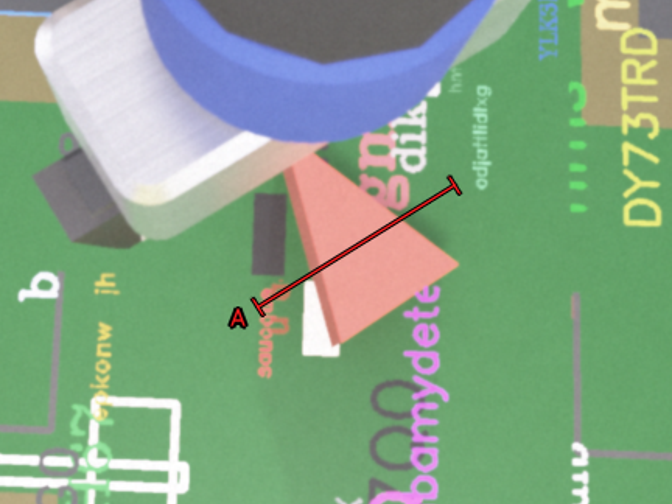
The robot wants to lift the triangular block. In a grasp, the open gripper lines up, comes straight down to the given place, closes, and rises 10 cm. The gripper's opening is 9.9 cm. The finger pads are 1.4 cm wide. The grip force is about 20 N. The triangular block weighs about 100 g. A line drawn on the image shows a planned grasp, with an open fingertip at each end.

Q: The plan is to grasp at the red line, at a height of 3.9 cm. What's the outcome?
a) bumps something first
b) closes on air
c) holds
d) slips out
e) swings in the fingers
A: c
